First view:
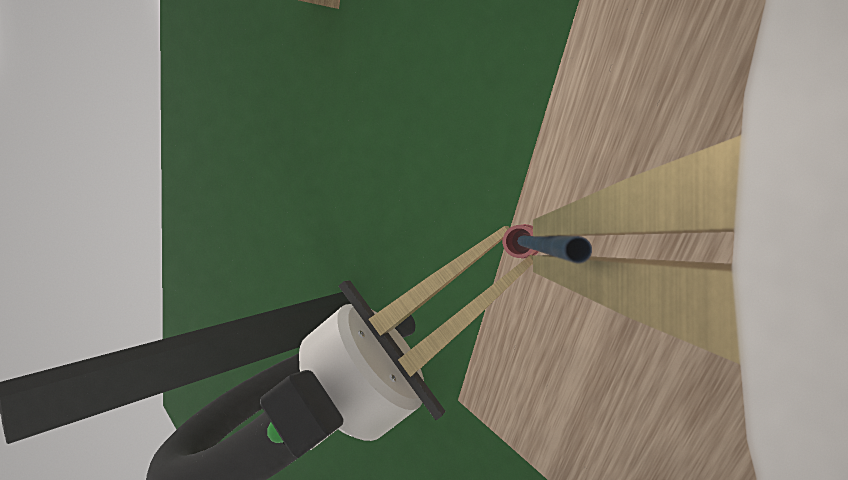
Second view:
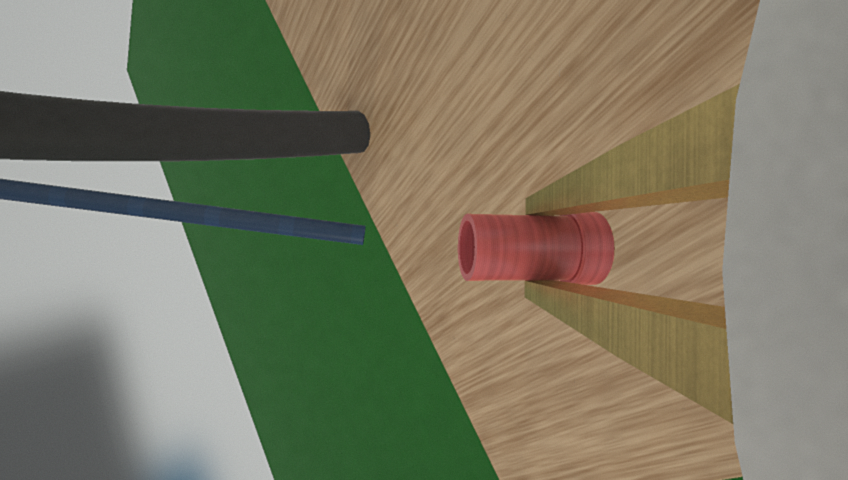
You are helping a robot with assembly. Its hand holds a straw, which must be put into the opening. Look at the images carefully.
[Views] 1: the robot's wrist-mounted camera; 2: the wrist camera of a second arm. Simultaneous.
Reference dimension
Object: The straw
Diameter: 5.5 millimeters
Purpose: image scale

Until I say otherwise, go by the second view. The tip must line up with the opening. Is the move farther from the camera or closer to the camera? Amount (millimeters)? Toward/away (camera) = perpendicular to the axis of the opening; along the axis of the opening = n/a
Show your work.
Tip at [364, 235], opening at [466, 247]
Gap along the axis ≈ 29.2 mm
Pushed straight in, it lands at [462, 236]
Its miss has a component of 4.1 px farther from the camera
Scale that way ≈ 0.96 px/mm
Offset = 4.1 / 0.96 = 4.3 mm
So: 4.3 mm closer

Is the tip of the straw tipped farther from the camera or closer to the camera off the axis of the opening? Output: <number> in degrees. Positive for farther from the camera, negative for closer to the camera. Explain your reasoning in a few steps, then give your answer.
If it were straight, the straw would be seen about 85° from end-on
It's seen about 93° from end-on
Its back end leans 93 - 85 = 8° farther from the camera, so its tip points closer to the camera
So: -8

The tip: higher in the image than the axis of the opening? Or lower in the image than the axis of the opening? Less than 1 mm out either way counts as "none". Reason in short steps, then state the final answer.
Tip at [364, 235], opening at [466, 247]
Gap along the axis ≈ 29.2 mm
Pushed straight in, it lands at [462, 236]
Its miss has a component of 10.5 px up in the image
Scale that way ≈ 3.41 px/mm
Offset = 10.5 / 3.41 = 3.1 mm
So: Higher

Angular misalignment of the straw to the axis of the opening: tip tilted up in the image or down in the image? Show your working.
Tip at [364, 235]
50 mm back along its center line: [182, 212]
If it were straight, that would be at [172, 232]
The difference has a component of 21.4 px up in the image
At about 3.71 px/mm, that's 21.4 / 3.71 = 5.8 mm
Its back end leans asin(5.8 / 50) = 7° that way, so its tip points down in the image
So: Down

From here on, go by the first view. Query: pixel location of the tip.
[522, 240]

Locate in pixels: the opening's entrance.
[519, 241]

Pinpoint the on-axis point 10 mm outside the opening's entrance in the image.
[517, 241]

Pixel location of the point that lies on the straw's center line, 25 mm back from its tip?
[526, 241]

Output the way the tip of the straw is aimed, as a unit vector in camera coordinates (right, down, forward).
[0.11, 0.00, 0.99]

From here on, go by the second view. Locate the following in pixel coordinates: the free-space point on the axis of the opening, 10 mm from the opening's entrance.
[432, 246]

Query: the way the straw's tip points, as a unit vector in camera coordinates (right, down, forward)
[0.99, 0.13, 0.09]

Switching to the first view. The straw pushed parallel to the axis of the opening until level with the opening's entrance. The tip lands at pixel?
[528, 240]
